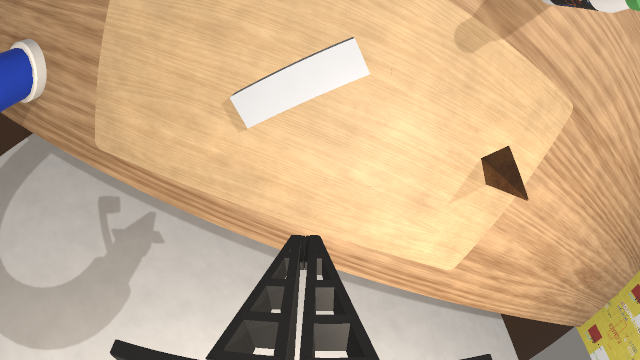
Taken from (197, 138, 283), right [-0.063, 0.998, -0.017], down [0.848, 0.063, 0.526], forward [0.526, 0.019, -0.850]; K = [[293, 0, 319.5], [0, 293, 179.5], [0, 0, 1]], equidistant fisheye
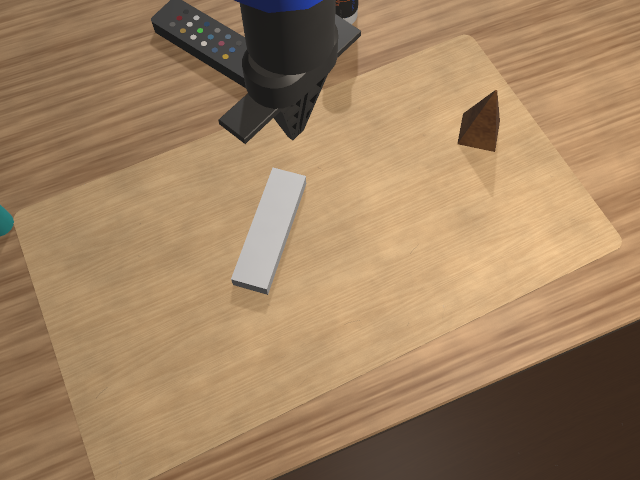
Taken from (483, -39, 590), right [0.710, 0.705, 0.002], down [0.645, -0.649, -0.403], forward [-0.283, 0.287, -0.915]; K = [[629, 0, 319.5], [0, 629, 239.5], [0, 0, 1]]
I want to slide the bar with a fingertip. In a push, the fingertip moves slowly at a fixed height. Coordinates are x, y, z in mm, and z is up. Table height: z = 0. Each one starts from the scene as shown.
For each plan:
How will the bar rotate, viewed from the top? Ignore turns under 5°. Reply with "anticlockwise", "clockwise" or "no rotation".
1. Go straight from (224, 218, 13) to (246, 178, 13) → no rotation
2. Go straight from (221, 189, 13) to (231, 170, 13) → no rotation
